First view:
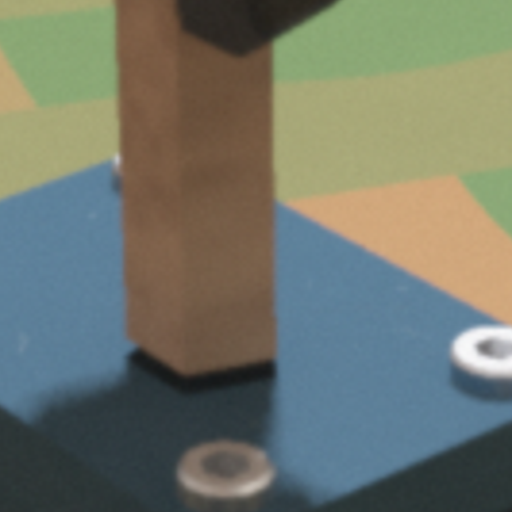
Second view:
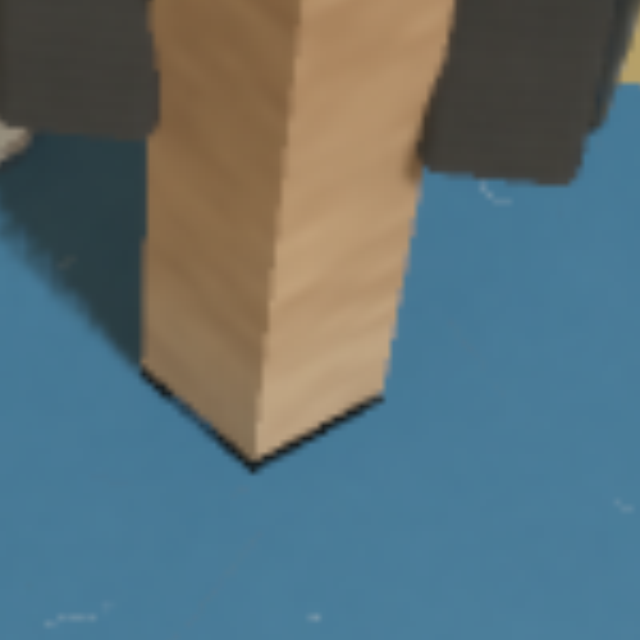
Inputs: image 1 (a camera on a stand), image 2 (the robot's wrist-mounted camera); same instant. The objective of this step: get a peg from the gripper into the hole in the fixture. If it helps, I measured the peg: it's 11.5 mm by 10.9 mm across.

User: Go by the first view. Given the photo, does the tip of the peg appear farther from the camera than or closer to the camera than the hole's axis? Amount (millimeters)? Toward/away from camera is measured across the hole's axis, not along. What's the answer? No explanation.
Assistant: 0.0 mm
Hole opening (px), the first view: (207, 354)
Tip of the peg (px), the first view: (207, 335)
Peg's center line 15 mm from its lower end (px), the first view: (203, 157)
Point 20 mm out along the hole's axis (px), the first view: (201, 115)
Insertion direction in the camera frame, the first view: [0.07, 0.92, 0.40]
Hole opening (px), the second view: (265, 351)
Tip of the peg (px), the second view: (266, 341)
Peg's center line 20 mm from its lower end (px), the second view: (283, 181)
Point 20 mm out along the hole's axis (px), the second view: (282, 193)
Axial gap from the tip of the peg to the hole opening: 1.6 mm
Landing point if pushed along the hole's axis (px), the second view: (265, 352)
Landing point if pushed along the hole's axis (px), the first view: (207, 354)
